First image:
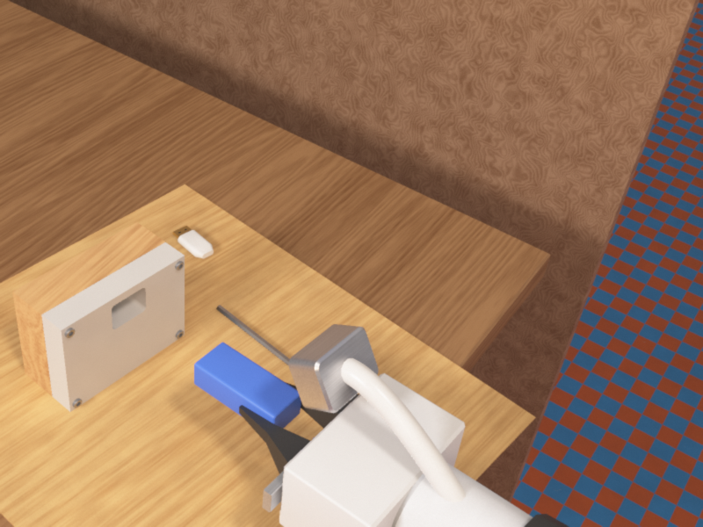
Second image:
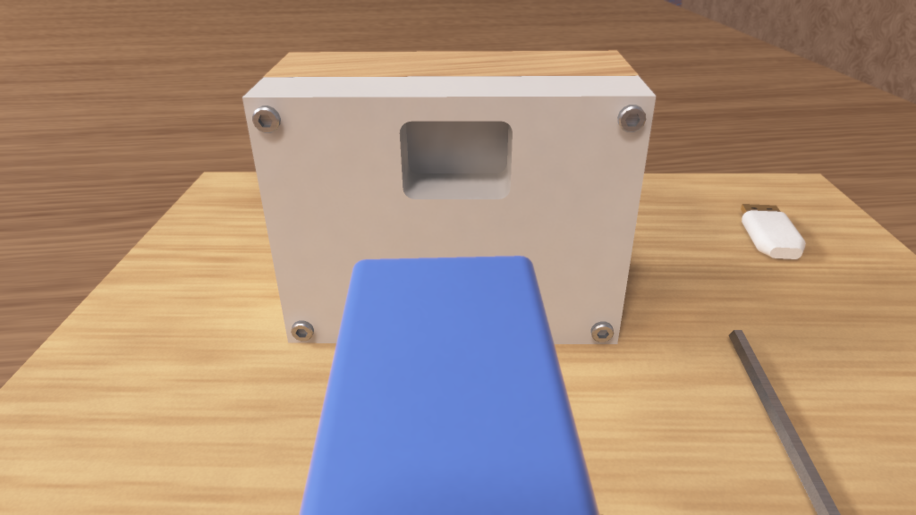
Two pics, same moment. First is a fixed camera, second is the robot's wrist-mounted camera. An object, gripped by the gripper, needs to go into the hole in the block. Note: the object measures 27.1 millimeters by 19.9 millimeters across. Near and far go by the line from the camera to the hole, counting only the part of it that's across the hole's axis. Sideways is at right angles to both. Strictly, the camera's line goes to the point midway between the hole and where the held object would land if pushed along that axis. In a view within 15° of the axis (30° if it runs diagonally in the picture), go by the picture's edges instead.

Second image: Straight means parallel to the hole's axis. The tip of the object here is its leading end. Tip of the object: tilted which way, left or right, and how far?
2.7° to the left
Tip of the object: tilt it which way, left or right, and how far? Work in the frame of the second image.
2.7° to the right
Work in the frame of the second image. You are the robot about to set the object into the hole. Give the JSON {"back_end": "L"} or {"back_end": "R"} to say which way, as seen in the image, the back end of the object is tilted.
{"back_end": "R"}
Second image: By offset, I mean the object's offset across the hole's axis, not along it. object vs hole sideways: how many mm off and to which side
0.8 mm, left
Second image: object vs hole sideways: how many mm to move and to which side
0.8 mm, right
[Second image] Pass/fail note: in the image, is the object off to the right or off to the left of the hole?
Off to the left
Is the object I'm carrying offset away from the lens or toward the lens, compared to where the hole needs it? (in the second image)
It's offset toward the lens.
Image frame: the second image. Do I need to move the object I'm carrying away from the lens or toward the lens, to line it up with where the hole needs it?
I need to move it away from the lens.
